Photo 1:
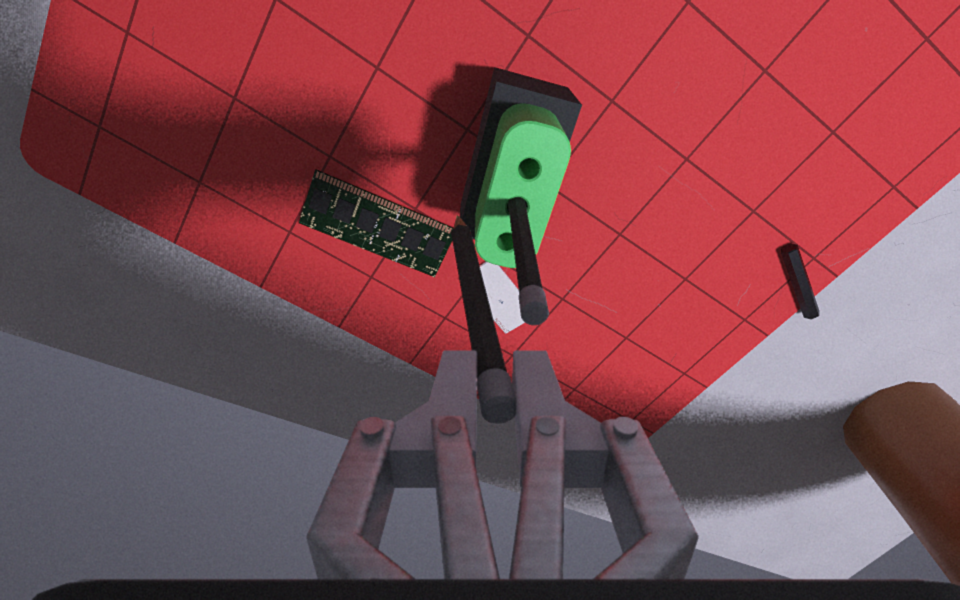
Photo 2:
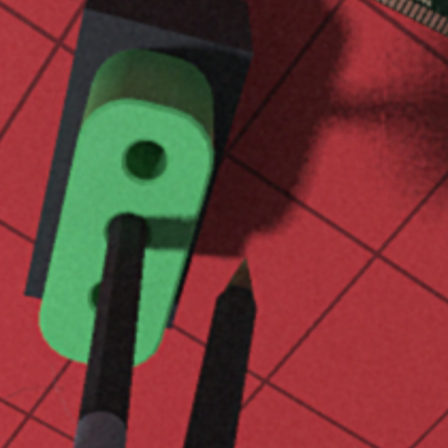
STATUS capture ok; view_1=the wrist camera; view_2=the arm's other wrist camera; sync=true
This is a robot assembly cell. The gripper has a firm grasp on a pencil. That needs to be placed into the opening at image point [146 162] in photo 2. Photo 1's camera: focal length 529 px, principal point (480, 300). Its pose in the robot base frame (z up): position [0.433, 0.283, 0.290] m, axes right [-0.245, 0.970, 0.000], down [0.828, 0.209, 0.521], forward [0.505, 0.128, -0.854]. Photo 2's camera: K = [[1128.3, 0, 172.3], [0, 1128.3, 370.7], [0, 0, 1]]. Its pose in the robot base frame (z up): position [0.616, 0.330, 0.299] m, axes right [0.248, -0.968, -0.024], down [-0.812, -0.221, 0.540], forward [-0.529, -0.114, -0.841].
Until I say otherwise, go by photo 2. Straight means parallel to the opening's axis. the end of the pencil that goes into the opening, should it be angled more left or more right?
left
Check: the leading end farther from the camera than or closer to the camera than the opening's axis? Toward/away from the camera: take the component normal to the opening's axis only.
Farther
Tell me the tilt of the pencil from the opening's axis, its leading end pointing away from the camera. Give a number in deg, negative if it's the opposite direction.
0
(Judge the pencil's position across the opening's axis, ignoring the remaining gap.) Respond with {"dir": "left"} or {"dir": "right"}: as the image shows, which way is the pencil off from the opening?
{"dir": "right"}
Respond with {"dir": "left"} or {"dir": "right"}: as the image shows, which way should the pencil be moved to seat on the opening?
{"dir": "left"}
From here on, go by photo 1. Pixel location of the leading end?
(457, 216)
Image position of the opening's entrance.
(506, 242)
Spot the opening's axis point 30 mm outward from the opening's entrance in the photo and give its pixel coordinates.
(510, 275)
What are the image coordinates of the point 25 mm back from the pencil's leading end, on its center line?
(463, 241)
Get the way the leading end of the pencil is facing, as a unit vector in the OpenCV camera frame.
[-0.12, -0.51, 0.85]
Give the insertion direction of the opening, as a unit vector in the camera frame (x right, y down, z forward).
[0.00, -0.52, 0.85]
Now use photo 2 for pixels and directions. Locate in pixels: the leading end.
(245, 259)
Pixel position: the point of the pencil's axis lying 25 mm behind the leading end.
(233, 320)
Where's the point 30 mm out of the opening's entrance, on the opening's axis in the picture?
(139, 224)
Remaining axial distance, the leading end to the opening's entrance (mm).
11 mm
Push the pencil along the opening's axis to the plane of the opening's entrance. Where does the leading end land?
(243, 236)
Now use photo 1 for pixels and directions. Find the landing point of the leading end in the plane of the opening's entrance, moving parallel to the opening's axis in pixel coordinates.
(458, 206)
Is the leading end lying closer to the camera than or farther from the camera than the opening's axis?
Closer
